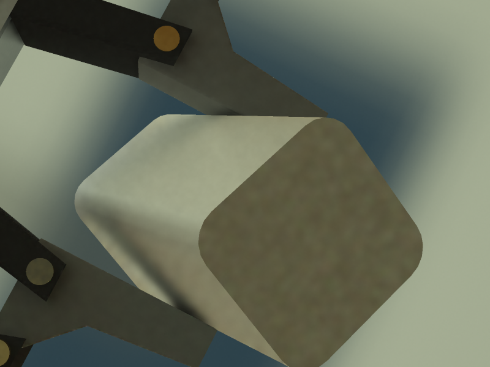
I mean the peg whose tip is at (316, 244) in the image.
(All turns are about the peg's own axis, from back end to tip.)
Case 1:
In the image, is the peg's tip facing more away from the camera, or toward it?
Toward
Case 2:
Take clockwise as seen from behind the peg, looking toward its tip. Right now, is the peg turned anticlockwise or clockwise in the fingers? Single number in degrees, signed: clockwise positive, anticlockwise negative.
-21
